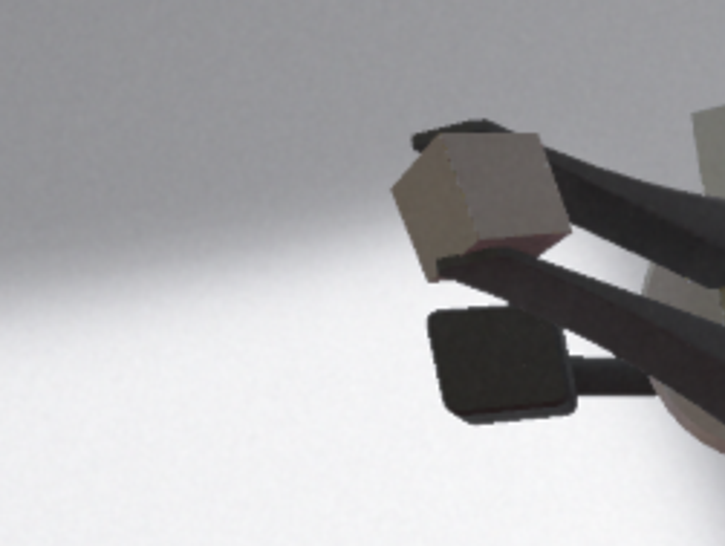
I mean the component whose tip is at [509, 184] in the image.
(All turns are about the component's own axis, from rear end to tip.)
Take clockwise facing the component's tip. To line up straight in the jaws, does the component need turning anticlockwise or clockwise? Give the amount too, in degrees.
clockwise, 10.8°

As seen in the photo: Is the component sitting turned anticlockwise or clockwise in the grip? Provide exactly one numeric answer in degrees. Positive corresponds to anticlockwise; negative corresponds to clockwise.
10.8

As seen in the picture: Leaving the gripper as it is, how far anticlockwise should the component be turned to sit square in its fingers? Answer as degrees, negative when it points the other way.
-10.8

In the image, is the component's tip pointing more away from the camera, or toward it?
toward
